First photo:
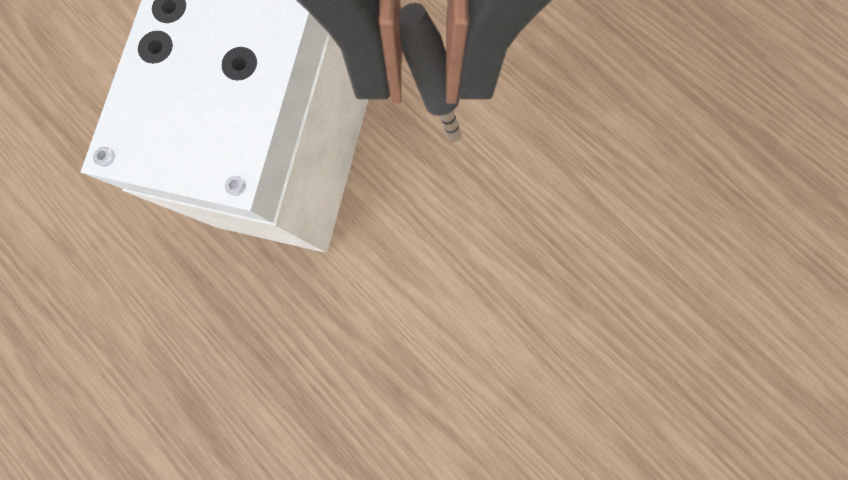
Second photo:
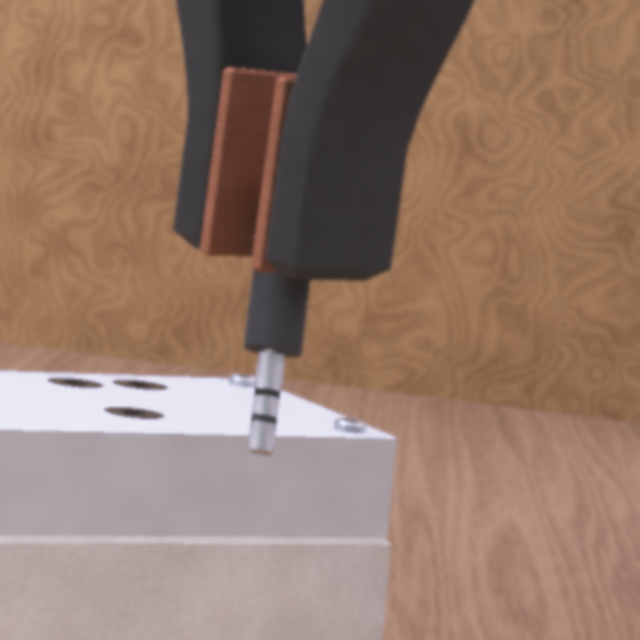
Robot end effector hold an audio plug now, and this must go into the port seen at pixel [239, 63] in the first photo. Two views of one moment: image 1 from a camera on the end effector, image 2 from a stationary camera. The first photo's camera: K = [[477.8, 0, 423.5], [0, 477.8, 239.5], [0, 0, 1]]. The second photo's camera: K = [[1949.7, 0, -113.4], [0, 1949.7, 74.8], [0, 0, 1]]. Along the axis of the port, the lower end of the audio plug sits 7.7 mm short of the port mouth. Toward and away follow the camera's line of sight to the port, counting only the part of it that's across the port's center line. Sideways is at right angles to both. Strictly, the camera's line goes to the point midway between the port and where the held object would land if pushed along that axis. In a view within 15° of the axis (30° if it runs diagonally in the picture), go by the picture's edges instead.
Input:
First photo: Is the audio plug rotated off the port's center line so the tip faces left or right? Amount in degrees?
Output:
right, 5°
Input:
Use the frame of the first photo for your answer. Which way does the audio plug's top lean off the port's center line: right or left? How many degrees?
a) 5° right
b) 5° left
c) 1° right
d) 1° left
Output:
b
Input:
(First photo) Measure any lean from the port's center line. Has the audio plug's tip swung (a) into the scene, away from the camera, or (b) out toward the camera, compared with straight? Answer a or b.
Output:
b
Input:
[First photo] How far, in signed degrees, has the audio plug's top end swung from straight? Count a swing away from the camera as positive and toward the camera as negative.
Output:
+18°
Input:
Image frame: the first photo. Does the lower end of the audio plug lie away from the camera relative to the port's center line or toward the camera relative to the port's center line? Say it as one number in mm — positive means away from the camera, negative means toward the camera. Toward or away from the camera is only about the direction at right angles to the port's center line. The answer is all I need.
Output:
-49
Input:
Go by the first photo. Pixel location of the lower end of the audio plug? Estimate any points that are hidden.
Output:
(455, 137)
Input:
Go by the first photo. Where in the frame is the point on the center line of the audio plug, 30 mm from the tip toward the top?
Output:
(422, 47)
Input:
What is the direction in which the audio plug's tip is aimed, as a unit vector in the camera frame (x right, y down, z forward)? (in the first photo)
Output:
[0.26, 0.38, 0.89]
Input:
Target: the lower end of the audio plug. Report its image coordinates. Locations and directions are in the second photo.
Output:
(259, 455)
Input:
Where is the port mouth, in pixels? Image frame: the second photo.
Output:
(134, 413)
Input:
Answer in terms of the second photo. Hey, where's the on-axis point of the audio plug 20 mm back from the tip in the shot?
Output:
(277, 307)
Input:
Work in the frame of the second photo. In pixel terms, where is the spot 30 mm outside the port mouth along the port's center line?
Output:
(150, 232)
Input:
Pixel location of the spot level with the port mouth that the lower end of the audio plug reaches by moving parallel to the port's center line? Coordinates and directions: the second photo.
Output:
(254, 512)
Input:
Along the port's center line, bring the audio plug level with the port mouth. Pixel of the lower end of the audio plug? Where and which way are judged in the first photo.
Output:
(454, 148)
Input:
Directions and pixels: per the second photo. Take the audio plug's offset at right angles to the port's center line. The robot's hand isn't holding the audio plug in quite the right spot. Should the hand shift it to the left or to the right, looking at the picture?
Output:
It should shift it to the left.
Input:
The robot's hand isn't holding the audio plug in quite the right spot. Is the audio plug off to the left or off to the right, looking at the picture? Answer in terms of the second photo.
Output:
It's off to the right.
